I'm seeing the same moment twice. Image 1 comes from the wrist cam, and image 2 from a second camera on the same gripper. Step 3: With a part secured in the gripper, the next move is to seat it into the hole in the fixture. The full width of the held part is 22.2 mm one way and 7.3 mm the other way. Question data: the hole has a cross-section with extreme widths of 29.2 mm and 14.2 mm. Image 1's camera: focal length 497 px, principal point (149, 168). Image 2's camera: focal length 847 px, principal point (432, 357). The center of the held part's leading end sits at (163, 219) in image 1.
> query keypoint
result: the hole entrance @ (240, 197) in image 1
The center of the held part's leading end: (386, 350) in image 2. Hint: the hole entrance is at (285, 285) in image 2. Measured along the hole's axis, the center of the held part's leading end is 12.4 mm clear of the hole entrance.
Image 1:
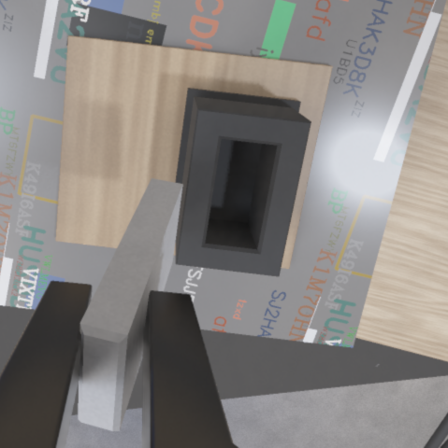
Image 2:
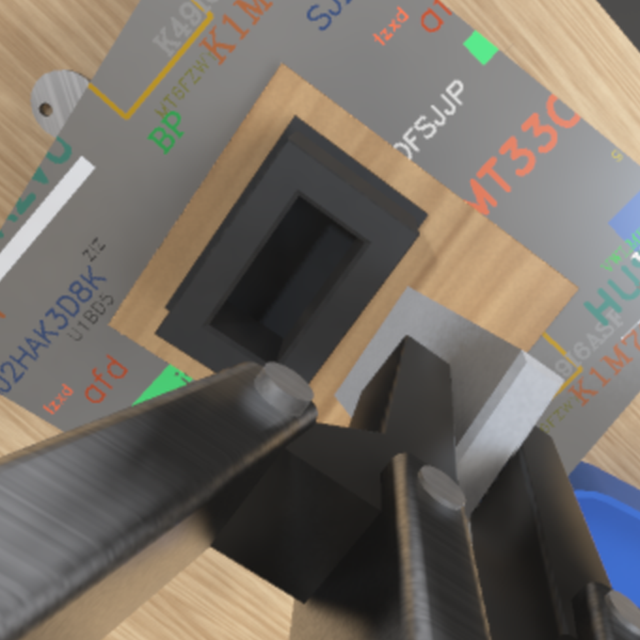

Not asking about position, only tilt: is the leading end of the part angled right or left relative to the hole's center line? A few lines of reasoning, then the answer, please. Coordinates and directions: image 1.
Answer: Leading end at (163, 219)
30 mm back along its center line: (129, 305)
If it were straight, that would be at (160, 283)
The difference has a component of 35.9 px left
At about 5.42 px/mm, that's 35.9 / 5.42 = 6.6 mm
Its tail end leans asin(6.6 / 30) = 13° that way, so its leading end points right
Answer: right
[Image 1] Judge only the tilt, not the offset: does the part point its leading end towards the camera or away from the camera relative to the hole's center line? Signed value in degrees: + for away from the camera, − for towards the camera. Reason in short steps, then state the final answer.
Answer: Leading end at (163, 219)
30 mm back along its center line: (129, 305)
If it were straight, that would be at (160, 283)
The difference has a component of 20.9 px away from the camera
At about 4.88 px/mm, that's 20.9 / 4.88 = 4.3 mm
Its tail end leans asin(4.3 / 30) = 8° that way, so its leading end points towards the camera
Answer: -8
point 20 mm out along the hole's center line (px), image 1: (252, 227)
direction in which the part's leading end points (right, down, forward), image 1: [0.23, -0.45, 0.86]
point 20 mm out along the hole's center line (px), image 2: (273, 314)
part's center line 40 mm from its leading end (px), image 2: (471, 423)
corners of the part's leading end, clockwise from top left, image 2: (407, 293), (431, 309), (365, 407), (340, 391)
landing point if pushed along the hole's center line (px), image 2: (385, 330)
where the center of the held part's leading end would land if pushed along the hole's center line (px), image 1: (164, 201)
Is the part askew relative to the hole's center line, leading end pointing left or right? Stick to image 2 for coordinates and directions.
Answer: left
